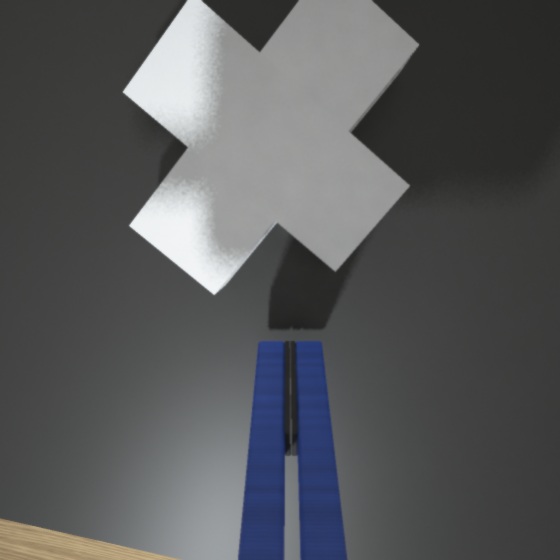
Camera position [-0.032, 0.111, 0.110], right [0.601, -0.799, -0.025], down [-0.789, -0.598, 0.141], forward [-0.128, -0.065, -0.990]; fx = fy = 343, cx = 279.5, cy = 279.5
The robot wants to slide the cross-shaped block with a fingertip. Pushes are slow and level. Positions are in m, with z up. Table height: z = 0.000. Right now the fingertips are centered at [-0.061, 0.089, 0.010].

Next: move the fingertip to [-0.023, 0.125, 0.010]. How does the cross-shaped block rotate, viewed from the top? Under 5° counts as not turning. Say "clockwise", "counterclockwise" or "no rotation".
no rotation

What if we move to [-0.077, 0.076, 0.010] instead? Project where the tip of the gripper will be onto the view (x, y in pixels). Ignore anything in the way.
[292, 414]
